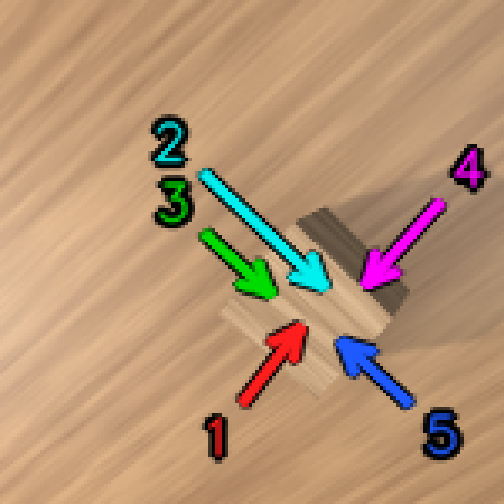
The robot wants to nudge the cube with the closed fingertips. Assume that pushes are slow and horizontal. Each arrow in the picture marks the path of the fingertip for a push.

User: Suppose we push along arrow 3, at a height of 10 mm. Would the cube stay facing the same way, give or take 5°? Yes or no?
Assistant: No
